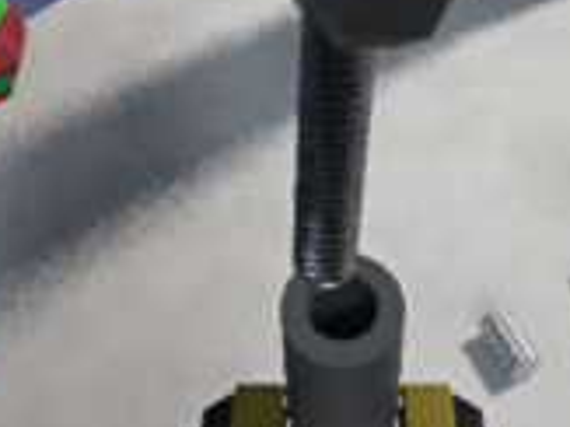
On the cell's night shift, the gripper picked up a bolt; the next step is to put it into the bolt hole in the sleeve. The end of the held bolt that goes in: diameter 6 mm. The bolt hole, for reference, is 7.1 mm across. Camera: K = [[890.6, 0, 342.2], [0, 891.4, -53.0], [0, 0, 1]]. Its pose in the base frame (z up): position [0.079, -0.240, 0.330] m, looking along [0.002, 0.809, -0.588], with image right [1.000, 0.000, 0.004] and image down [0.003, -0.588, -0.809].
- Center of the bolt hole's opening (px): (342,306)
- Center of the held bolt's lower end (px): (324,263)
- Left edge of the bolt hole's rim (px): (305,306)
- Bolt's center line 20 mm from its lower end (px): (335,92)
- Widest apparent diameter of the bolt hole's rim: 74 px
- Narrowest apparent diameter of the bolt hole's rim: 67 px
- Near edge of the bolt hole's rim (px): (343,341)
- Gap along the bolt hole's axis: 8 mm
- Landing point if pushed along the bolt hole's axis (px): (325,313)
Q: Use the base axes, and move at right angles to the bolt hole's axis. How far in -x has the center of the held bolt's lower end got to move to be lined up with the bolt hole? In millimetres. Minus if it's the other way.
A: -2
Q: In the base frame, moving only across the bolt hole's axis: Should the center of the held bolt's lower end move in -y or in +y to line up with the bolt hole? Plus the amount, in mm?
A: +y, 1 mm
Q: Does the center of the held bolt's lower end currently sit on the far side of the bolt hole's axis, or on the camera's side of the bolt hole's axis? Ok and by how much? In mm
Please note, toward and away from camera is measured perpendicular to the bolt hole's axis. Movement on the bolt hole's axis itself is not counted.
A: Camera's side, 1 mm
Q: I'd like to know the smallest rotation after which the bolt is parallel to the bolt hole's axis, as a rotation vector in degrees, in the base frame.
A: [5, -3, 0]
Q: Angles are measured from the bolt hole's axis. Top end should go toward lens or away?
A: toward
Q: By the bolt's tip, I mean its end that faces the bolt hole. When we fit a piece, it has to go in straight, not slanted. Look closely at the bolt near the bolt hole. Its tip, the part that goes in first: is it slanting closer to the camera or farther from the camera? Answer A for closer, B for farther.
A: A
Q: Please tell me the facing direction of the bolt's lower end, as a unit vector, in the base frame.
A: [-0.05, -0.08, -1.00]
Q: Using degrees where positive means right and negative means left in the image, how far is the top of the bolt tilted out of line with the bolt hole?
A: 3°
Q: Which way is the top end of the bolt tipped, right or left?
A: It's tipped right.
